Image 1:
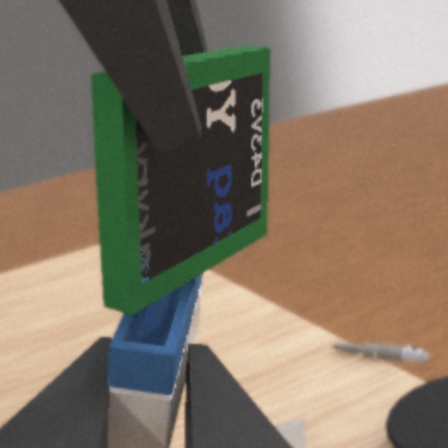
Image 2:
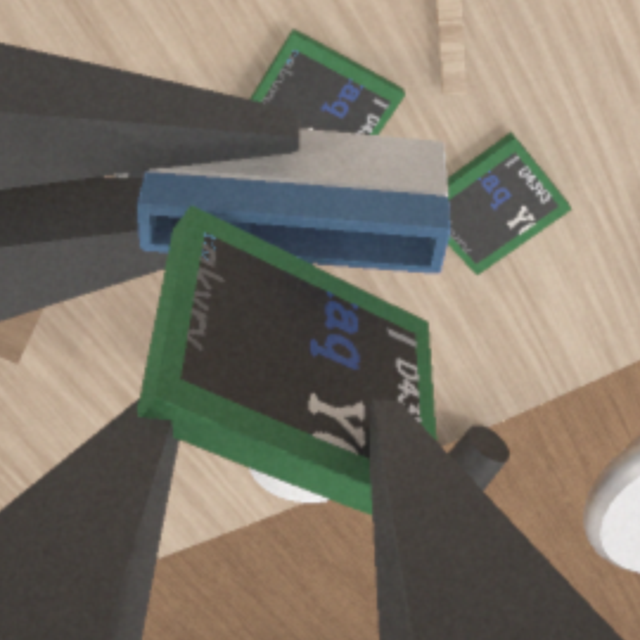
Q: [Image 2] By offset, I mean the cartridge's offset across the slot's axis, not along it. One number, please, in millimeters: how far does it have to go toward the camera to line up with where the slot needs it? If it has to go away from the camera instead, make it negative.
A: +5.3 mm
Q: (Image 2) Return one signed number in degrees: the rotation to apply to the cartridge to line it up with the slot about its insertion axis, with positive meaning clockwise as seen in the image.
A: -28.0
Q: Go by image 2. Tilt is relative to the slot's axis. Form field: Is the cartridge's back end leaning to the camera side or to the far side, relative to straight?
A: The back end leans 5.4° to the camera side.
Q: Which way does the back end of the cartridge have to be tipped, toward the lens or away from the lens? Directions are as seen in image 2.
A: Away from the lens
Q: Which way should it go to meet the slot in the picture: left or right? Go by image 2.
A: Left
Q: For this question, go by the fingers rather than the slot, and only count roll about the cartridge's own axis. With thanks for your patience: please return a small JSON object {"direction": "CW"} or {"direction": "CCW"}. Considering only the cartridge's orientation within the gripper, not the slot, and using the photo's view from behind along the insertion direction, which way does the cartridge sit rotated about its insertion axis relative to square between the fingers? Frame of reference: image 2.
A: {"direction": "CW"}
